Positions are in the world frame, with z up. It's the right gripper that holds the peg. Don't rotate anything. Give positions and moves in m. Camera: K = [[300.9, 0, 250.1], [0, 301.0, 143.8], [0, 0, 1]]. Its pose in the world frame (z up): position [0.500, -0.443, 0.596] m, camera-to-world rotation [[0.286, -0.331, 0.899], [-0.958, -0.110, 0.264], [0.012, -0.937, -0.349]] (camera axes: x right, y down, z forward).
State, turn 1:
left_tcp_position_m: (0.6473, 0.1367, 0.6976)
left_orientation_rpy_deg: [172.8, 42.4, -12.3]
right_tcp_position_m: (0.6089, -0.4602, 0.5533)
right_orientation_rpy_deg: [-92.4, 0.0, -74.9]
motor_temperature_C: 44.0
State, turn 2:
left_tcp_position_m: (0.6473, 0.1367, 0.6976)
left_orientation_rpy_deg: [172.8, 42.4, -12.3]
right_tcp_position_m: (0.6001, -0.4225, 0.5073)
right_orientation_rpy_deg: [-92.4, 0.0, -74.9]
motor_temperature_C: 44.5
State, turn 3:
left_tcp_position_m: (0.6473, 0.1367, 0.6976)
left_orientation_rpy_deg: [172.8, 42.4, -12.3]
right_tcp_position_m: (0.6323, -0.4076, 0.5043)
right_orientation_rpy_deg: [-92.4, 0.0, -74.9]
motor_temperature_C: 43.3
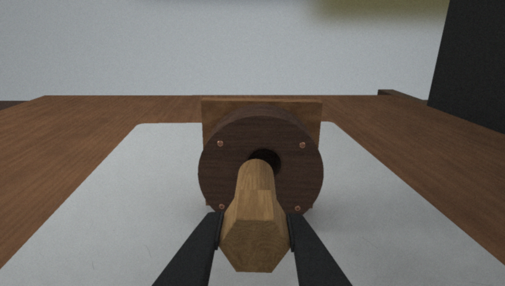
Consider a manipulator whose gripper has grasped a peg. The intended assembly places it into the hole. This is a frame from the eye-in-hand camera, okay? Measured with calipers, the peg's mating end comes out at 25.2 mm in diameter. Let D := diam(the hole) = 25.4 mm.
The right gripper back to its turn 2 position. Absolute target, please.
(0.6001, -0.4225, 0.5073)
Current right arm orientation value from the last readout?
[-92.4, 0.0, -74.9]
